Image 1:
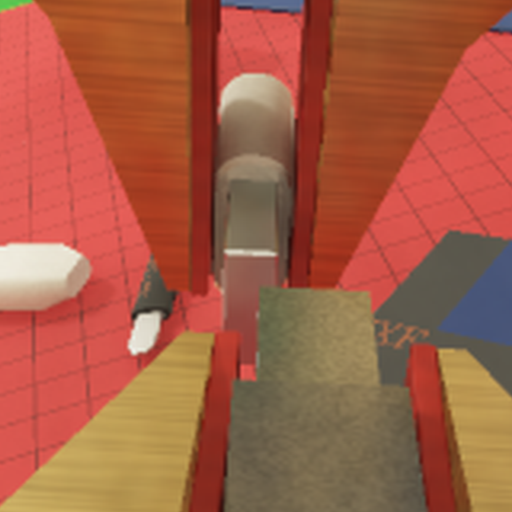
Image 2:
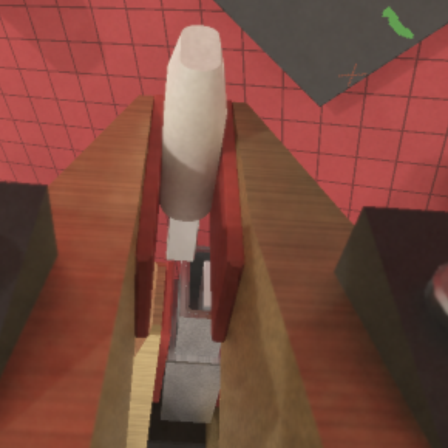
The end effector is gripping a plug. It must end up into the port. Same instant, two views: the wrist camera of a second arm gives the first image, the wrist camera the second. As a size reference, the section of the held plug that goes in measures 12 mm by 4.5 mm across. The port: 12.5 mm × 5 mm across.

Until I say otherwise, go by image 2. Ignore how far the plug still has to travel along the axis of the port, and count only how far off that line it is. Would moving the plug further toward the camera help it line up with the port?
Yes

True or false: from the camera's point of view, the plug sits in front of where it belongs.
False
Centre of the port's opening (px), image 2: (203, 280)
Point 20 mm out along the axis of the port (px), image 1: (304, 244)

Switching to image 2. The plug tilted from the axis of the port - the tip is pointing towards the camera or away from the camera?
Away

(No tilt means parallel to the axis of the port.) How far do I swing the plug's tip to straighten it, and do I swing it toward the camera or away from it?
3°, toward the camera
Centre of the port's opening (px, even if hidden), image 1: (307, 375)
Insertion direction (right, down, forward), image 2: [-0.08, 0.73, 0.67]
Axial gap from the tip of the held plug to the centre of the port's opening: 11.0 mm
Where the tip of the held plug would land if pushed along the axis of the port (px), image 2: (177, 270)
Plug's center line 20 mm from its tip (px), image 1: (253, 192)
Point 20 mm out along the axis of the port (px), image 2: (216, 203)
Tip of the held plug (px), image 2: (181, 231)
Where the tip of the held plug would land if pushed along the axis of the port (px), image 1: (244, 389)
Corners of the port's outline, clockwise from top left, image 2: (190, 251), (216, 253), (217, 311), (188, 309)
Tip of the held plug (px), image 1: (248, 312)
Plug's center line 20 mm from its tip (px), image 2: (190, 143)

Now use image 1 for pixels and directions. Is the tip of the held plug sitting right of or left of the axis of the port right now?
Left

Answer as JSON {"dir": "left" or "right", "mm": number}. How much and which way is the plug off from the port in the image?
{"dir": "left", "mm": 4.9}

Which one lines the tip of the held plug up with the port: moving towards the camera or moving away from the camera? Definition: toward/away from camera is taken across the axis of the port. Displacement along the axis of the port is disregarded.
Towards
